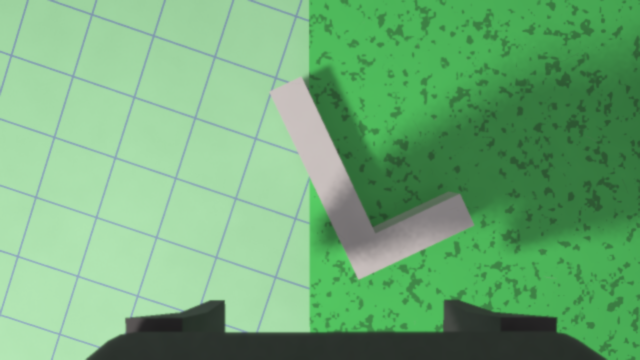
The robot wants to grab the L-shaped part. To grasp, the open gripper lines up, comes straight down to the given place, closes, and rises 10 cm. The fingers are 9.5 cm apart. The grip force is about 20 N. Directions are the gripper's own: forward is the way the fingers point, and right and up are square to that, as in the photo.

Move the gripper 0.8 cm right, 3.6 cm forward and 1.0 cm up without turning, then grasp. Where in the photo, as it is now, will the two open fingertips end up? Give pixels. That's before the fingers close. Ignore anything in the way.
(257, 268) and (434, 268)

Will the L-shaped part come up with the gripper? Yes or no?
No

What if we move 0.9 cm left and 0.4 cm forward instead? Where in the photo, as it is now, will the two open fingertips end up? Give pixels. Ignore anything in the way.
(208, 312) and (419, 312)

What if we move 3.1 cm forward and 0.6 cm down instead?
(241, 301) and (421, 300)

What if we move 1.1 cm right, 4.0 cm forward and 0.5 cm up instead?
(265, 274) and (436, 274)

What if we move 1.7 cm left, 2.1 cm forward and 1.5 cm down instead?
(203, 327) and (394, 327)
